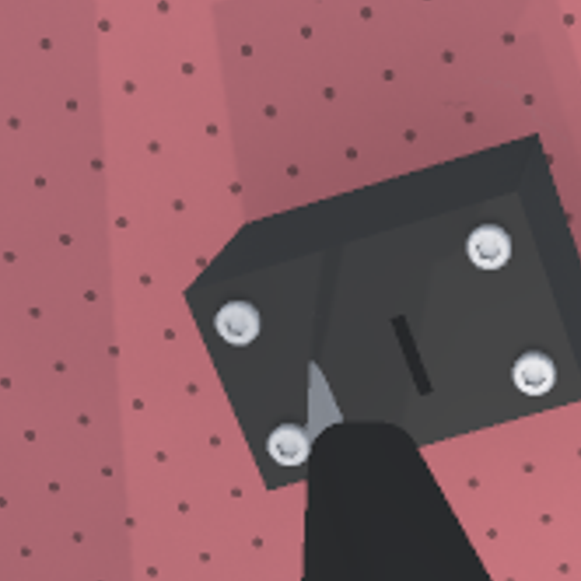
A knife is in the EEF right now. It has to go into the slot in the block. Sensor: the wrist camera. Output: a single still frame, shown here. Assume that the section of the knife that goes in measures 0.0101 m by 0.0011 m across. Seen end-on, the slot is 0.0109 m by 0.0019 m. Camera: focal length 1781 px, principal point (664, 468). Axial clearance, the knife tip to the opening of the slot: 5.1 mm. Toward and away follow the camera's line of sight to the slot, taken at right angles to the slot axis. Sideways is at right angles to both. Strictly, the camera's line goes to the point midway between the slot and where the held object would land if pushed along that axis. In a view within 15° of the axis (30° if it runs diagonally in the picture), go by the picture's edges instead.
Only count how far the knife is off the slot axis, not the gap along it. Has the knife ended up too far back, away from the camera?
Yes

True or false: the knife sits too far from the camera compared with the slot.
True

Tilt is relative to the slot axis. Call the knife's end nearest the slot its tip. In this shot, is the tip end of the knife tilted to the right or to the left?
It's tilted to the left.

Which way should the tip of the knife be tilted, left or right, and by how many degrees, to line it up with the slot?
Right, 12 degrees

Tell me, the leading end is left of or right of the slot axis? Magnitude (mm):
9.0 mm left

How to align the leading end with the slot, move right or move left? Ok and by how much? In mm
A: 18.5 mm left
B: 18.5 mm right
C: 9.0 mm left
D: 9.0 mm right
D

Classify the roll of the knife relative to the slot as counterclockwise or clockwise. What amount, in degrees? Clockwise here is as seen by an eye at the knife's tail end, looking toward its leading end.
24° clockwise

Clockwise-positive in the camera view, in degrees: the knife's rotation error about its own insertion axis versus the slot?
24°

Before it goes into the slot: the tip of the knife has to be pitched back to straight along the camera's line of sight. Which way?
Toward the lens

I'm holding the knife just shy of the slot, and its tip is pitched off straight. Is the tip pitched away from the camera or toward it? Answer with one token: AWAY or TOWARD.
AWAY

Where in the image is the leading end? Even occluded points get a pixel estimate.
(310, 399)

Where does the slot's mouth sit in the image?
(411, 355)

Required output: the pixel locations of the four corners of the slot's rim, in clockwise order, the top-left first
(389, 318), (404, 314), (433, 391), (419, 396)

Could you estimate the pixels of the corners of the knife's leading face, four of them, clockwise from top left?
(310, 362), (314, 362), (310, 435), (306, 435)

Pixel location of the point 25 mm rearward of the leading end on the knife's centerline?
(331, 452)

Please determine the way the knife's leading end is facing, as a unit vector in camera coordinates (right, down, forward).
[-0.28, -0.28, 0.92]

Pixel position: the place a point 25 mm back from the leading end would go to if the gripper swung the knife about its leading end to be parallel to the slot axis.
(268, 475)

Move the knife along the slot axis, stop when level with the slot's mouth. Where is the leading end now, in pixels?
(318, 385)
